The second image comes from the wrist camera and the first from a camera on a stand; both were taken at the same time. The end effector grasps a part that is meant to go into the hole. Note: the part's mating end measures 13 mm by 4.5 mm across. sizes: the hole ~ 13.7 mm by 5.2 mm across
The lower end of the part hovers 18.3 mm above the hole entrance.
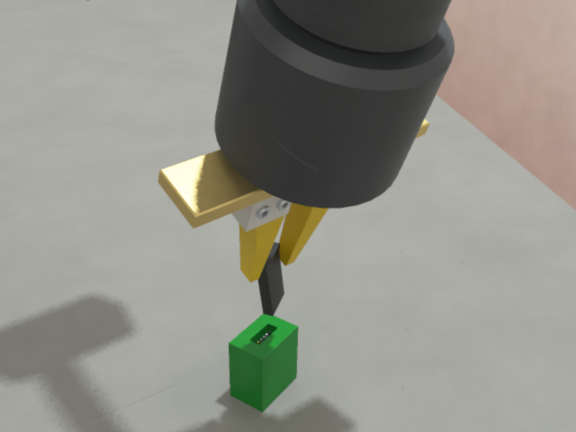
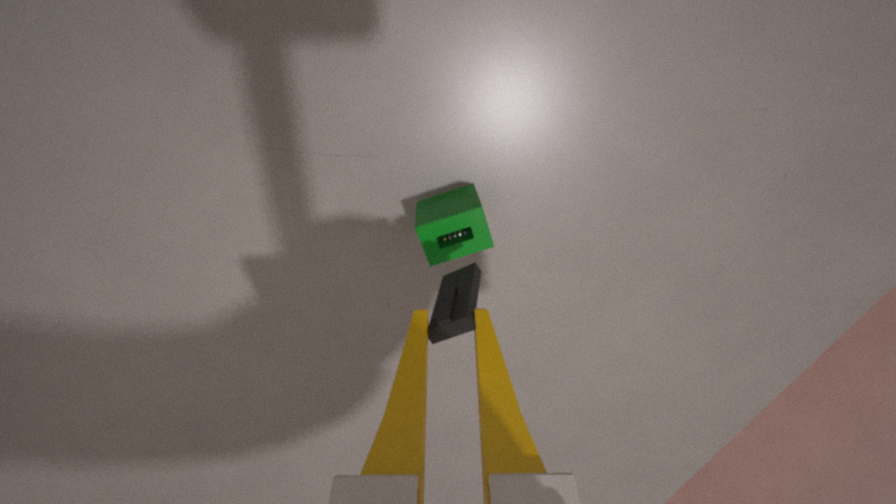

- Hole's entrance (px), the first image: (263, 333)
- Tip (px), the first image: (273, 303)
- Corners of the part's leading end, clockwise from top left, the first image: (274, 291), (284, 293), (273, 316), (262, 314)
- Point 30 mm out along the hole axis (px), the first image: (264, 275)
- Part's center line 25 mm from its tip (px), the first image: (267, 260)
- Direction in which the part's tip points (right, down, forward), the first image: [0.08, 0.74, 0.66]
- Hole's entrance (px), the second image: (455, 237)
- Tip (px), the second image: (462, 273)
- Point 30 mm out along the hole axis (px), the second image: (461, 278)
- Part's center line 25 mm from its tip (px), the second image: (451, 323)
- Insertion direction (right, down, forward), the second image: [-0.04, -0.44, 0.90]
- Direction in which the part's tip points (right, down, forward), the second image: [0.15, -0.52, 0.84]
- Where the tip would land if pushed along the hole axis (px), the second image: (458, 250)
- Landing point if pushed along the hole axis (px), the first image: (273, 339)
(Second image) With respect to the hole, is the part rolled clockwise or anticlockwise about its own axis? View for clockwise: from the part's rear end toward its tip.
Anticlockwise
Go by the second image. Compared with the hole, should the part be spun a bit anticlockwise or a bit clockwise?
clockwise
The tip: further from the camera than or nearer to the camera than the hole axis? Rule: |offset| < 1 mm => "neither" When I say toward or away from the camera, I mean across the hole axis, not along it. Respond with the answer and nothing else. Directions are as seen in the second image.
Further
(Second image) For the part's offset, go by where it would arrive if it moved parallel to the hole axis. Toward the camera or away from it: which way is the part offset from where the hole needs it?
Away
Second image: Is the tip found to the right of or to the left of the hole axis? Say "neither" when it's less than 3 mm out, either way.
neither
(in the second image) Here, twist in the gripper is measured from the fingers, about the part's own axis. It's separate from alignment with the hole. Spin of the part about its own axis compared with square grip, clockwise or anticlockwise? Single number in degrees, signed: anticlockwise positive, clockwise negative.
31
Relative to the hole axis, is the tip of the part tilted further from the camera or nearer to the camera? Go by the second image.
Nearer
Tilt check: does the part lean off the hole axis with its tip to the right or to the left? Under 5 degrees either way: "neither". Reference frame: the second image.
Right
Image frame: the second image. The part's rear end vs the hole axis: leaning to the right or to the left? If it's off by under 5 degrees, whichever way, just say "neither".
Left
